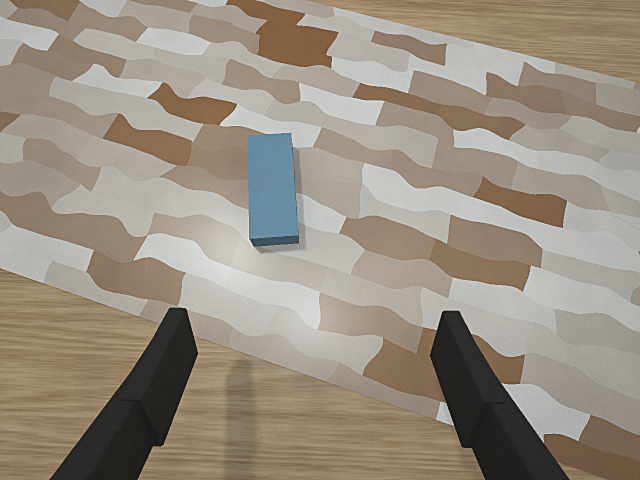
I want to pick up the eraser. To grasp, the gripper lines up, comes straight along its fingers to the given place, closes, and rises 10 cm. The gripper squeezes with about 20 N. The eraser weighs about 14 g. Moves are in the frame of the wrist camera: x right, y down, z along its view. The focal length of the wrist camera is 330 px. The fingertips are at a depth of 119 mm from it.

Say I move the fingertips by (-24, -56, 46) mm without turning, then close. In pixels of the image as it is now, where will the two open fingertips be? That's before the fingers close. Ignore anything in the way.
(180, 193) and (355, 196)

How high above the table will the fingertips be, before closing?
13 mm

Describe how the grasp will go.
It's held firmly, and lifts cleanly.
